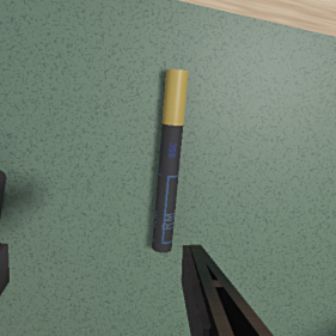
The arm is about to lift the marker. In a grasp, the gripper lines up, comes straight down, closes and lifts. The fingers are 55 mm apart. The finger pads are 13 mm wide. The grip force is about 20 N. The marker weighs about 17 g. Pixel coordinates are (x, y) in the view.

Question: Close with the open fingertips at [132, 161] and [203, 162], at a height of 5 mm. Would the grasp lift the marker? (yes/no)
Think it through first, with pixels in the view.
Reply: Way in: clear.
The fingers overlap it by 11 mm from their tips.
Width at the pads: 15 mm
Once gripped, the pads press on it head-on.
Weight: about 17 g
Center of mass: [169, 162], 1 mm horizontally from the middle of where it's gripped
The pads can hold that.
Answer: yes
